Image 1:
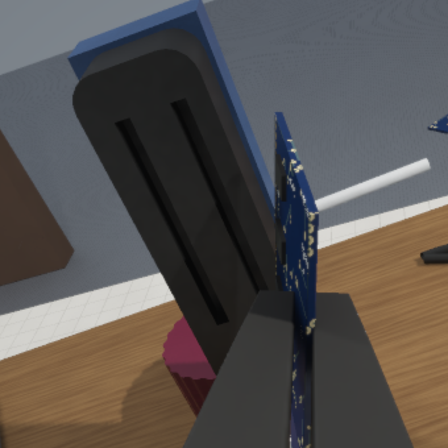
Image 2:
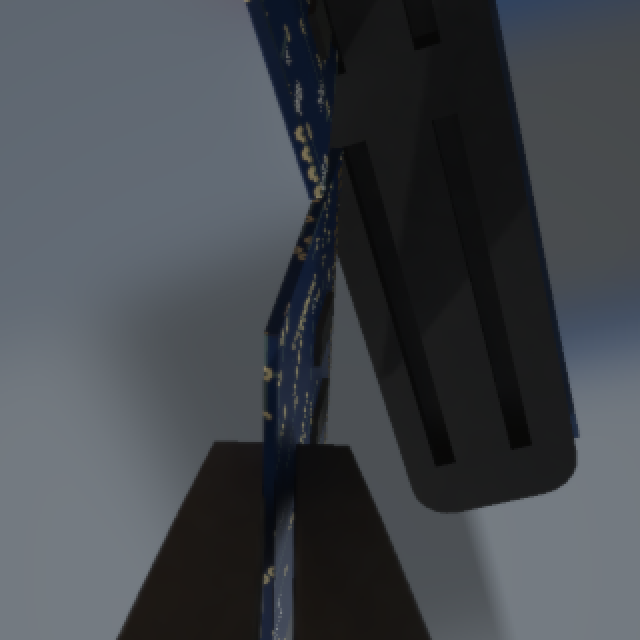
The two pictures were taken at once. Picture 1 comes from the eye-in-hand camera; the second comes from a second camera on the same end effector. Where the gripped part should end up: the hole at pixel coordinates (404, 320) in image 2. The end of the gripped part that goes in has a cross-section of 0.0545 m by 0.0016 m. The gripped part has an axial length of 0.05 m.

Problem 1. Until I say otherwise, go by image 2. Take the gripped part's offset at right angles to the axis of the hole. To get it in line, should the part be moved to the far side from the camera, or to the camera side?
To the far side from the camera, 1.6 mm.
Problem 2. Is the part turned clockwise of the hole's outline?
Yes.
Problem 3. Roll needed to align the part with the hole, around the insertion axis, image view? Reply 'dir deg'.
ccw 20
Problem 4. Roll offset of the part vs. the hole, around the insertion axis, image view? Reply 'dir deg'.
cw 20
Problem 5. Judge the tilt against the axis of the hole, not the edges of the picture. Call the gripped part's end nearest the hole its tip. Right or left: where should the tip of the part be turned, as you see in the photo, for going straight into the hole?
left
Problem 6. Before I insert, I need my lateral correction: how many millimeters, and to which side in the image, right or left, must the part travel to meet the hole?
11.6 mm, right
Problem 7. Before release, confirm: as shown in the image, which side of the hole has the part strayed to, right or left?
Left
